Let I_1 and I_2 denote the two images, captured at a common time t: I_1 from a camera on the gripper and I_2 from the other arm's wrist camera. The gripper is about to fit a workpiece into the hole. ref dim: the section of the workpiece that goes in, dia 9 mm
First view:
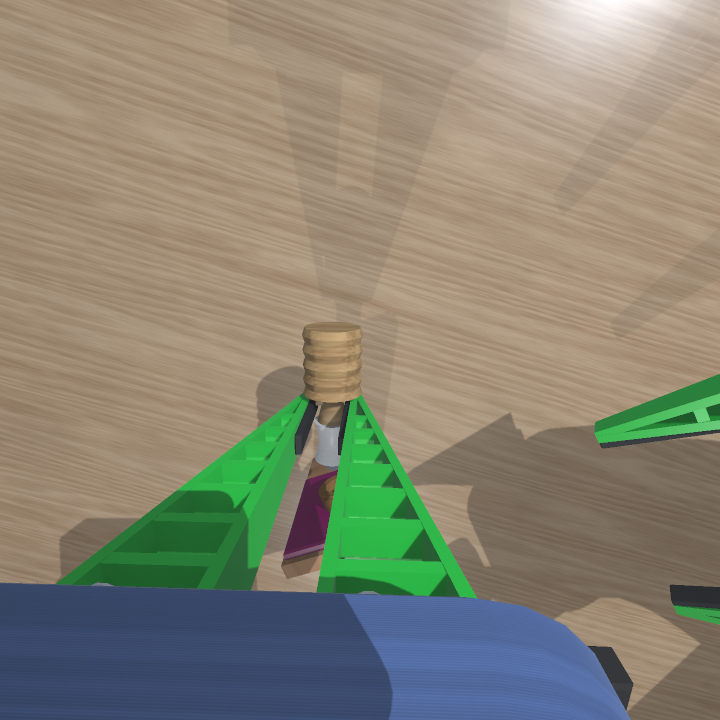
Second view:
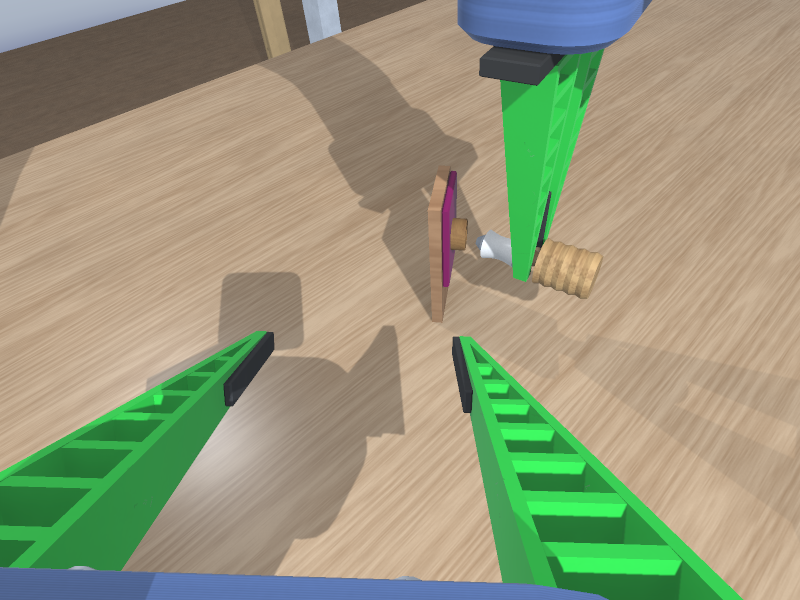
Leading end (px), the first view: (333, 468)
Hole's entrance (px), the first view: (336, 484)
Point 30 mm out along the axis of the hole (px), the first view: (311, 424)
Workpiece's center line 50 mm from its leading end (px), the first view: (332, 359)
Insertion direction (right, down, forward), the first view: [0.33, 0.91, 0.24]
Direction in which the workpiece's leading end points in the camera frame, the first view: [-0.02, 0.96, 0.27]
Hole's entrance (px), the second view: (466, 234)
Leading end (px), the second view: (477, 240)
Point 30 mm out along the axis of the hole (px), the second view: (523, 238)
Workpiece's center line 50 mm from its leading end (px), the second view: (568, 269)
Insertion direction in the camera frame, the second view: [-0.98, -0.09, 0.17]
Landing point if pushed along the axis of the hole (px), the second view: (466, 240)
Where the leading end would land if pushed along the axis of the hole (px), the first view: (337, 479)
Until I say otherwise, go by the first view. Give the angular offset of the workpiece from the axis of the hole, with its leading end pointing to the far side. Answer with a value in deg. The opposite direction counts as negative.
7
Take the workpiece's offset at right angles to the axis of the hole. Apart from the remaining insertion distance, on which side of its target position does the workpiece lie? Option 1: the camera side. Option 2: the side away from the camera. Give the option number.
2
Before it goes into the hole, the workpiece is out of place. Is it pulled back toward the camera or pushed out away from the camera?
Pushed out
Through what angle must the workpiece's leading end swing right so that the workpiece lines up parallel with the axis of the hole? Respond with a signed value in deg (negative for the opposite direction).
20
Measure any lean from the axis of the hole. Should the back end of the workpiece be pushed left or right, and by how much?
Left, 20°
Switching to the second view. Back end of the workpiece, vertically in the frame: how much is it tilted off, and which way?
13°, down
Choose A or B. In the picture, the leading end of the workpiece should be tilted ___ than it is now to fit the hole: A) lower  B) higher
A
